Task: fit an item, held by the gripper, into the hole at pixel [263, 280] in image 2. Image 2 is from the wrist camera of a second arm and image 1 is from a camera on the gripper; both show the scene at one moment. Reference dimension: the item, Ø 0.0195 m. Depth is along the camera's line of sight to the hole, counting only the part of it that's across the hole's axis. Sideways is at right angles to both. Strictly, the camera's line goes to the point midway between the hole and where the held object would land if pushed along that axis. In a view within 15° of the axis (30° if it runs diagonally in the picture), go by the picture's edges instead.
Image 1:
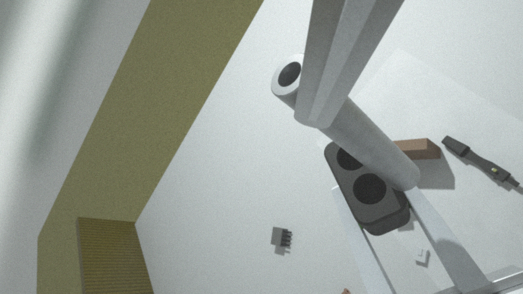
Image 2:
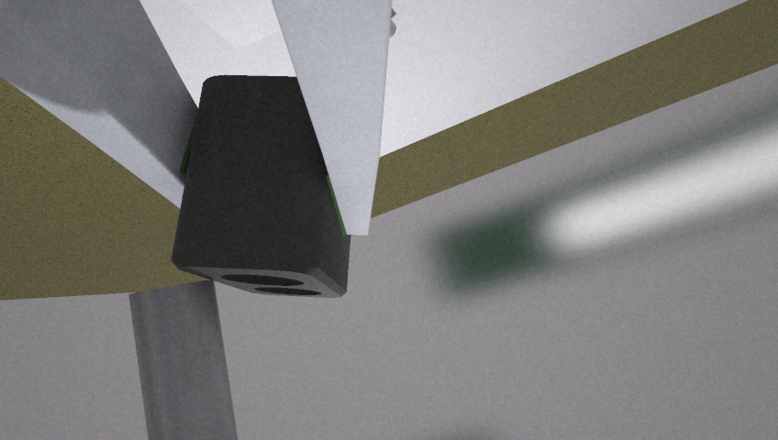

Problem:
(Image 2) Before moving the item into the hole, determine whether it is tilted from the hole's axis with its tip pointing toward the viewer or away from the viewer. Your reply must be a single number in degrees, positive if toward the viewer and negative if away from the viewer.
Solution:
4

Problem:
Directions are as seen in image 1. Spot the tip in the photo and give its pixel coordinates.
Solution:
[403, 176]

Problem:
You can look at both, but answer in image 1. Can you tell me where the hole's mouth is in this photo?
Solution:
[369, 188]

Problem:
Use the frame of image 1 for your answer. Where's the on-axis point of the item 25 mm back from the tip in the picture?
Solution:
[387, 161]

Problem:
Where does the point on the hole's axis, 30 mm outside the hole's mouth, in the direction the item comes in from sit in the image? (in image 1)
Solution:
[361, 174]

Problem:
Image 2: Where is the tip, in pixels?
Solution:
[172, 286]

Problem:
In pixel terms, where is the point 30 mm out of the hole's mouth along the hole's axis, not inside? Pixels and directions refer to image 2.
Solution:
[247, 404]

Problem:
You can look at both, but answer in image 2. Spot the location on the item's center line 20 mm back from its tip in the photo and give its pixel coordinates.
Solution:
[184, 366]

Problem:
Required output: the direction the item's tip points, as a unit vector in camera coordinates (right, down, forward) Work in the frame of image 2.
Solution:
[-0.19, -0.98, 0.09]

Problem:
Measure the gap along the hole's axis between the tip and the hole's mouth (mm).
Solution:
3.0

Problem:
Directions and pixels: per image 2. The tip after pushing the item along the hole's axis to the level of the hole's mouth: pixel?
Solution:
[175, 275]

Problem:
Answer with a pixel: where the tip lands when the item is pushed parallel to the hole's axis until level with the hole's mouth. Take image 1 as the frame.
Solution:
[404, 177]
